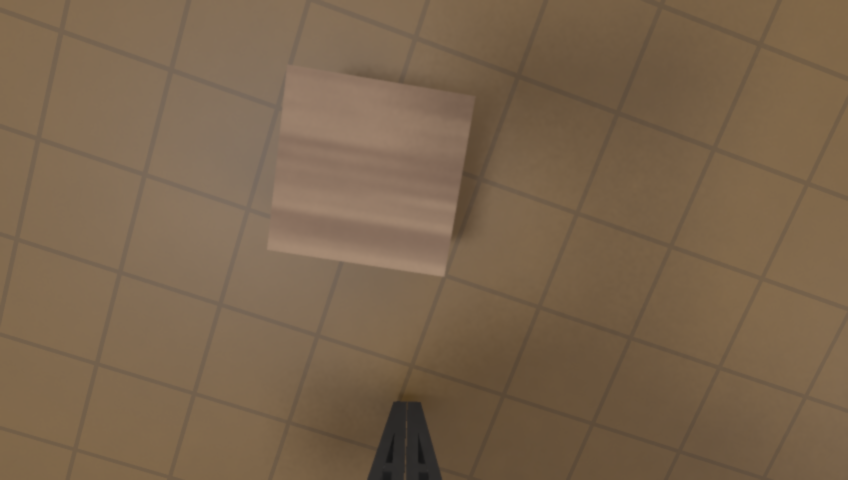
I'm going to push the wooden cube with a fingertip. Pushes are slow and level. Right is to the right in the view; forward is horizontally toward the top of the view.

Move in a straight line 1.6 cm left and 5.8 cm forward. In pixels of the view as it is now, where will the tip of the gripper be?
(347, 213)

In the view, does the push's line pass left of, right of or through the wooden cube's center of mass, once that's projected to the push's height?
Left of it

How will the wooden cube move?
It slides, and turns clockwise by about 10° (seen from above).
